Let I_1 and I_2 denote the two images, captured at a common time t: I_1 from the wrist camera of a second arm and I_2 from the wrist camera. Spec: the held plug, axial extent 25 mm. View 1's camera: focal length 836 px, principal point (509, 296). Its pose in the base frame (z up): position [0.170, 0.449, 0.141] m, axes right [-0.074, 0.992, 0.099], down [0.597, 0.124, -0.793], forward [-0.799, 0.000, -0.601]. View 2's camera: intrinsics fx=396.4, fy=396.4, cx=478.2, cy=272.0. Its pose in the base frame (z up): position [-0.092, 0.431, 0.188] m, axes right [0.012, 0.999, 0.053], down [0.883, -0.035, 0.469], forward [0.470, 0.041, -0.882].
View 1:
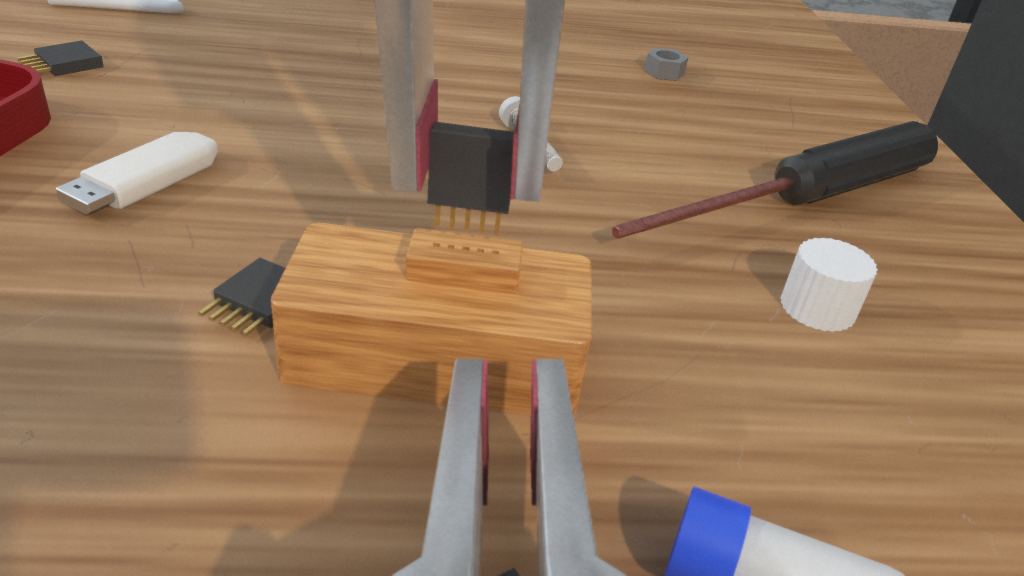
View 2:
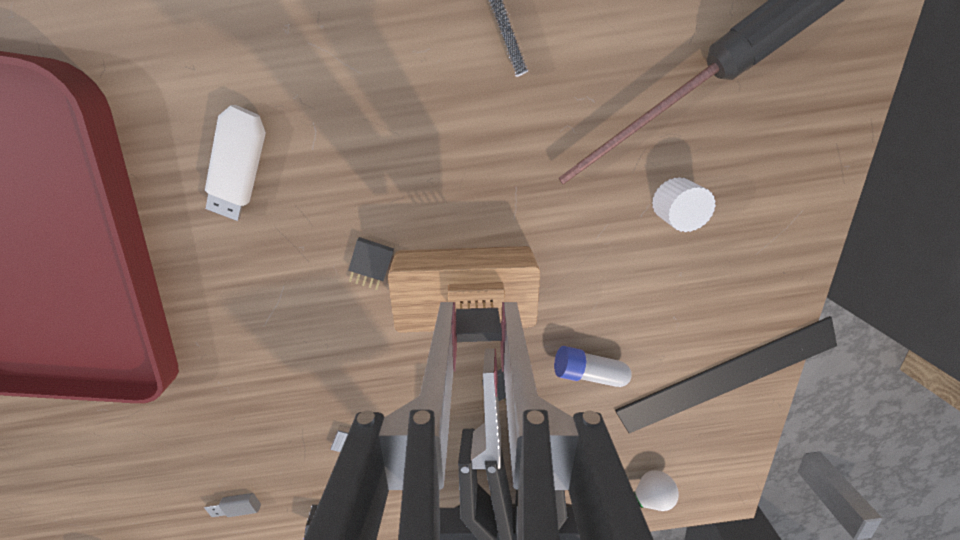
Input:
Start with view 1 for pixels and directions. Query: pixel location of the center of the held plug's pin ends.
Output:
(466, 230)
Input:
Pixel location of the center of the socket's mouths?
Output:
(466, 247)
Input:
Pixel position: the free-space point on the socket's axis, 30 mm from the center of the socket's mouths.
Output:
(475, 131)
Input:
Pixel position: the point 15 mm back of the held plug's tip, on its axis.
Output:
(471, 173)
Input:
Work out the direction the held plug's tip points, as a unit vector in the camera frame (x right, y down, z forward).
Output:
[-0.10, 0.79, 0.60]
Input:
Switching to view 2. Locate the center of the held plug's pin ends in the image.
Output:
(476, 303)
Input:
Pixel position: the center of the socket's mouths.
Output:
(476, 301)
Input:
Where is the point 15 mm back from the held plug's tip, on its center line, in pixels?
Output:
(478, 322)
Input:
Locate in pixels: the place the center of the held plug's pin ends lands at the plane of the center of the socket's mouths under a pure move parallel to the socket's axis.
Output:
(475, 299)
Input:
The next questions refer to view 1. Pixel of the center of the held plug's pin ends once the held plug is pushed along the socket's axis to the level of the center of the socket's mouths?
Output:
(465, 244)
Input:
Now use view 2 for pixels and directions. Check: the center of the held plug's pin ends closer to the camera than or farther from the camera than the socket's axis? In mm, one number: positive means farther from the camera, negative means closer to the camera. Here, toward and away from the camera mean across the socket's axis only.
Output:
-1.6
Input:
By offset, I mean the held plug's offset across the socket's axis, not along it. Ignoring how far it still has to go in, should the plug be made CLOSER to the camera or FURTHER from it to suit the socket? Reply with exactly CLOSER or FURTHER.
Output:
FURTHER
